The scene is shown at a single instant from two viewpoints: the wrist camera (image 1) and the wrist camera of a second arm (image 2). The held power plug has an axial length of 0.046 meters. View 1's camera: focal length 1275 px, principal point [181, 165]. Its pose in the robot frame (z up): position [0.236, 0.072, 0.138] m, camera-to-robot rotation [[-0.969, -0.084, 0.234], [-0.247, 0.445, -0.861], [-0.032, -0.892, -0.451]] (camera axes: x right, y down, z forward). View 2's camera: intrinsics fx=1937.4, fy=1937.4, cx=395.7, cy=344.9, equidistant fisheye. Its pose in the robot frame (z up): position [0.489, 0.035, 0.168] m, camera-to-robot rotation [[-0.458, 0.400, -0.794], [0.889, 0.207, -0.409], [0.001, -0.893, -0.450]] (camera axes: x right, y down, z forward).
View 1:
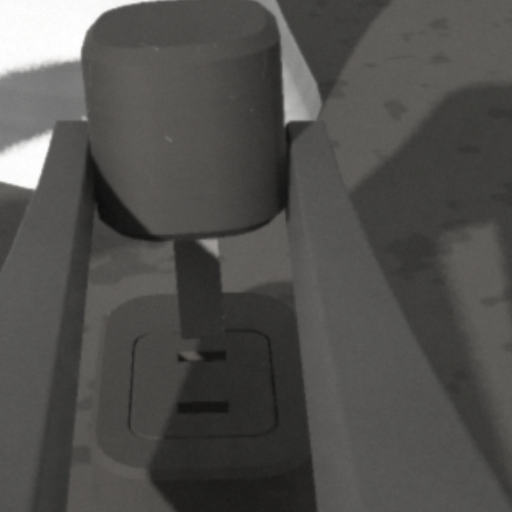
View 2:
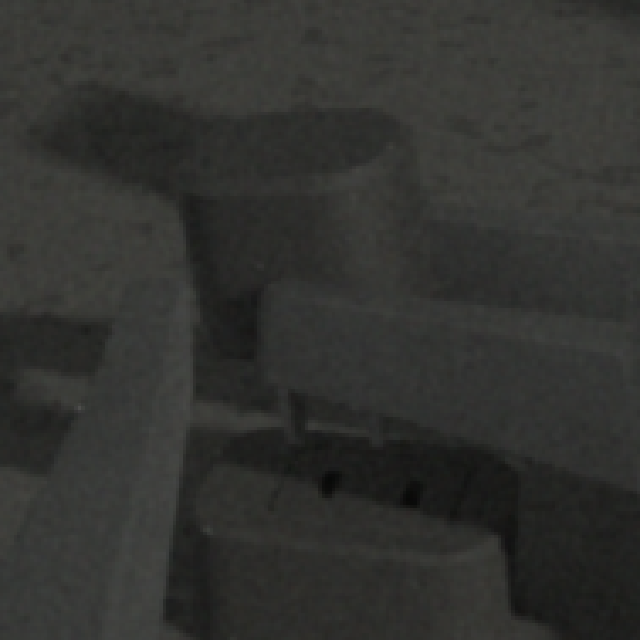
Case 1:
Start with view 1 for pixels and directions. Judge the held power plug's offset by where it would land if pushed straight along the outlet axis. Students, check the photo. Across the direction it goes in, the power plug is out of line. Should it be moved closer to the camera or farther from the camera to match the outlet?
Closer
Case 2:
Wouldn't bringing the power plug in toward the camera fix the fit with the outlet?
Yes
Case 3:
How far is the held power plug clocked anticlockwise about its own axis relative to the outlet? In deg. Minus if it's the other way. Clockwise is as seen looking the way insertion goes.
0
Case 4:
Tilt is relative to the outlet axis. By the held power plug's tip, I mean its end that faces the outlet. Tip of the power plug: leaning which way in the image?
Right
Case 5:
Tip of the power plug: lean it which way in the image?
Left
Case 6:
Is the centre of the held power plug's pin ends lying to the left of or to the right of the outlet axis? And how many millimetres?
0.4 mm right
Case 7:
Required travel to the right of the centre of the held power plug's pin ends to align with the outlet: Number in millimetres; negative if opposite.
-0.4
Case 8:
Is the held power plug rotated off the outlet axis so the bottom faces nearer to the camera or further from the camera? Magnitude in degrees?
7° nearer
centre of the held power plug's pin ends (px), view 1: [202, 317]
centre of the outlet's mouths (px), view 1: [202, 381]
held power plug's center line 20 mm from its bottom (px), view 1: [193, 193]
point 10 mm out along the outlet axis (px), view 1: [200, 325]
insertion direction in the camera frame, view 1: [0.03, 0.89, 0.45]
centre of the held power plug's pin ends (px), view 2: [339, 435]
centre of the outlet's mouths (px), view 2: [371, 489]
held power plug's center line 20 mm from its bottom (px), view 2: [319, 312]
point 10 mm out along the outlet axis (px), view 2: [370, 429]
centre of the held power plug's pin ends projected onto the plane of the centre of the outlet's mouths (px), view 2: [340, 484]
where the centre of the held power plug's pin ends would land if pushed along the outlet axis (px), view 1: [204, 362]
